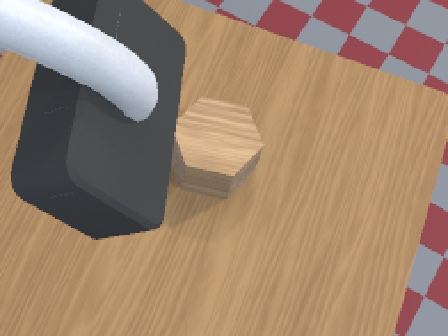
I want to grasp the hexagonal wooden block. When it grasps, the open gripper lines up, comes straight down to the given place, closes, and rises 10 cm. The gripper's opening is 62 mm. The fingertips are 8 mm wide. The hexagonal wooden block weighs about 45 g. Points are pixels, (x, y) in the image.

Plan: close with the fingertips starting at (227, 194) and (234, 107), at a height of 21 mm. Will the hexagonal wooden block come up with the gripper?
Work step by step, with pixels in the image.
Way in: clear.
The fingers overlap it by 15 mm from their tips.
Width at the pads: 49 mm
Once gripped, the pads press on it head-on.
Weight: about 45 g
Center of mass: (213, 148), 11 mm horizontally from the middle of where it's gripped
The pads can hold that.
Answer: Yes.
